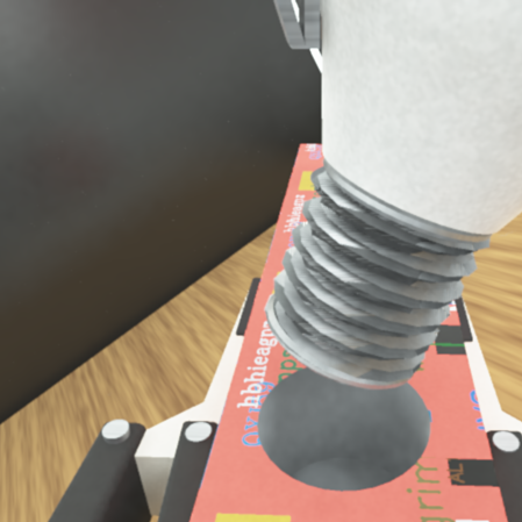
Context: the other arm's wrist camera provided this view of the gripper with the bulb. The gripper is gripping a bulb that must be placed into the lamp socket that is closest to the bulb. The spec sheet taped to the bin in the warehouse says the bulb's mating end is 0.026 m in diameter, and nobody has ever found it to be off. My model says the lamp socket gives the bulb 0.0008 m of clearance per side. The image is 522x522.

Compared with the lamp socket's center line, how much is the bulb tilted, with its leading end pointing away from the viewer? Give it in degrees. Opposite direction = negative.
-6
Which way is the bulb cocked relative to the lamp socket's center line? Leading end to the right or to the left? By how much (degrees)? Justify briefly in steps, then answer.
Leading end at (341, 337)
30 mm back along its center line: (424, 158)
If it were straight, that would be at (343, 149)
The difference has a component of 83.4 px to the right
At about 7.73 px/mm, that's 83.4 / 7.73 = 10.8 mm
Its back end leans asin(10.8 / 30) = 21° that way, so its leading end points to the left
Answer: 21° left
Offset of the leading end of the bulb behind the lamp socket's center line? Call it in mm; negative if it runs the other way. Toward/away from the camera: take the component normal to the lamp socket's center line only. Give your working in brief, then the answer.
Leading end at (341, 337), lamp socket at (344, 417)
Gap along the axis ≈ 12.6 mm
Pushed straight in, it lands at (340, 396)
Its miss has a component of 21.1 px away from the viewer
Scale that way ≈ 4.46 px/mm
Offset = 21.1 / 4.46 = 4.7 mm
Answer: 4.7
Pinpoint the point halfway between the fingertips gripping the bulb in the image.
(505, 40)
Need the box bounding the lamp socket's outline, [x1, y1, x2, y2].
[257, 361, 430, 491]
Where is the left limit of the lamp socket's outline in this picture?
(258, 416)
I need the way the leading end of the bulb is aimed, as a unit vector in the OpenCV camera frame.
[-0.37, 0.83, 0.41]
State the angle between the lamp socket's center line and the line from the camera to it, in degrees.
44
